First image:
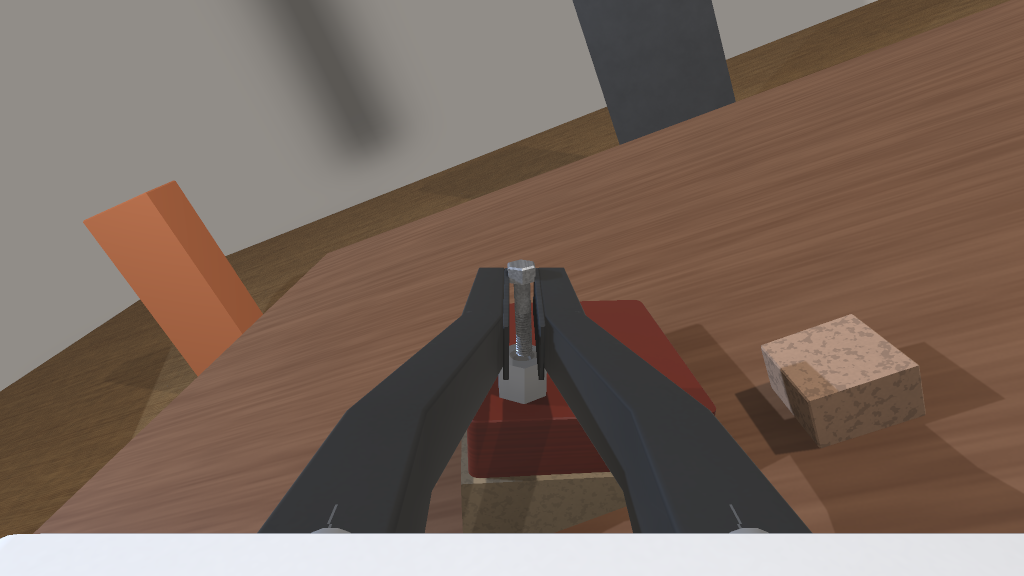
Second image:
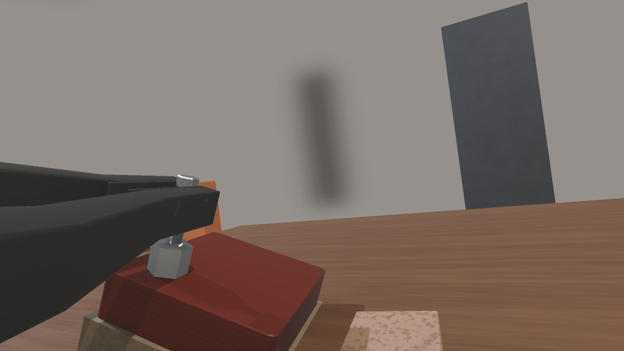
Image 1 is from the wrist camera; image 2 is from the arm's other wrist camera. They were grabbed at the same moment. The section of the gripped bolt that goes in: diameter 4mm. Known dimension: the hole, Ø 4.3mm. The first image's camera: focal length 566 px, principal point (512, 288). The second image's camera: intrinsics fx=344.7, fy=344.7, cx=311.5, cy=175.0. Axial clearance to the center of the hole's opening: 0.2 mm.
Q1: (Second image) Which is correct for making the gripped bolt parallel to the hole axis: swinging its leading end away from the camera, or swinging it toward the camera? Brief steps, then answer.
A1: If it were straight, the gripped bolt would be seen about 70° from end-on
It's seen about 72° from end-on
Its back end leans 72 - 70 = 2° away from the camera, so its leading end points toward the camera
Answer: away
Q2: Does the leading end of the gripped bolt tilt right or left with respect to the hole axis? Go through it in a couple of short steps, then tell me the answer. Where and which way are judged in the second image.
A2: Leading end at (175, 243)
20 mm back along its center line: (186, 186)
If it were straight, that would be at (188, 186)
The difference has a component of 1.9 px left
At about 3.14 px/mm, that's 1.9 / 3.14 = 0.6 mm
Its back end leans asin(0.6 / 20) = 2° that way, so its leading end points right
Answer: right
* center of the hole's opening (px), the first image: (522, 354)
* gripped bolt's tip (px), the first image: (524, 353)
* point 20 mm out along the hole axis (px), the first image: (522, 278)
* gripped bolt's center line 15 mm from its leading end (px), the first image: (522, 297)
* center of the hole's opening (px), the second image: (173, 243)
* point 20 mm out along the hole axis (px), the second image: (186, 186)
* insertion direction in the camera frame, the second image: [-0.25, 0.97, 0.08]
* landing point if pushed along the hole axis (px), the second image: (175, 243)
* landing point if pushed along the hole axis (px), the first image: (524, 354)
